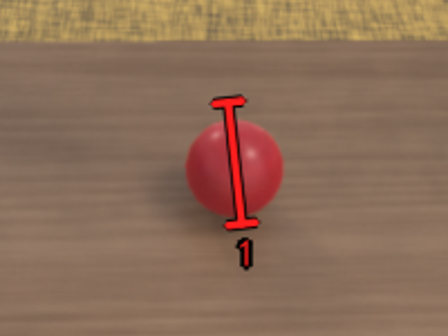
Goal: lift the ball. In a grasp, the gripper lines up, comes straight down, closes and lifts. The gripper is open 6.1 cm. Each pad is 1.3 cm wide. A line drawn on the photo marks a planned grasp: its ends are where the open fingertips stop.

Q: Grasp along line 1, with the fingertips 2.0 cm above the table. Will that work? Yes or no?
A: Yes
